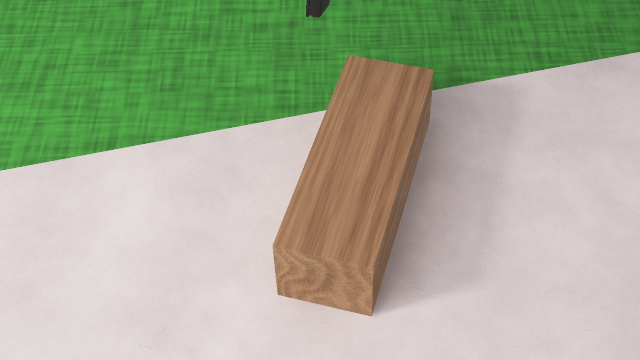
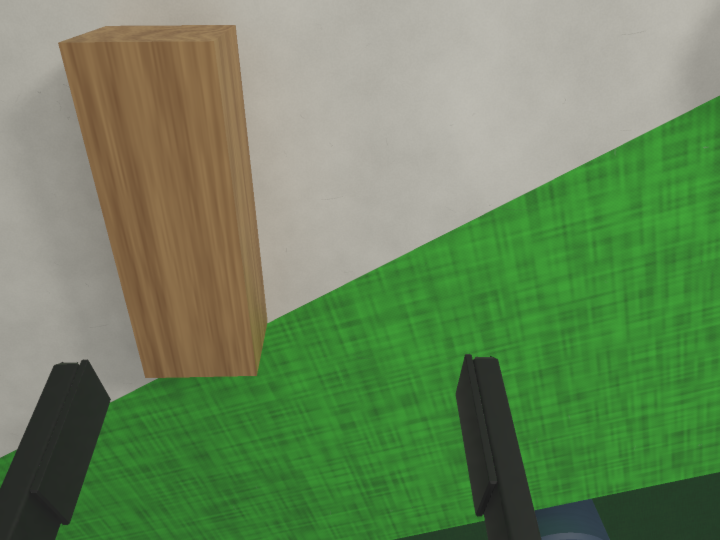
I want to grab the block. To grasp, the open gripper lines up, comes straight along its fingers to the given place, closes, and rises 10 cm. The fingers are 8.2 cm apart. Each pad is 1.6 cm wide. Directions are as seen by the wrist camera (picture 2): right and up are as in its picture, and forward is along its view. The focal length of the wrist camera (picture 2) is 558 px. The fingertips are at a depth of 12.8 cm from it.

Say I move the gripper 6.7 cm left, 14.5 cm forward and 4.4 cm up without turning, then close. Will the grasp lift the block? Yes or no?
Yes

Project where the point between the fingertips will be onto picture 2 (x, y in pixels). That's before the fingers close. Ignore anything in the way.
(185, 229)
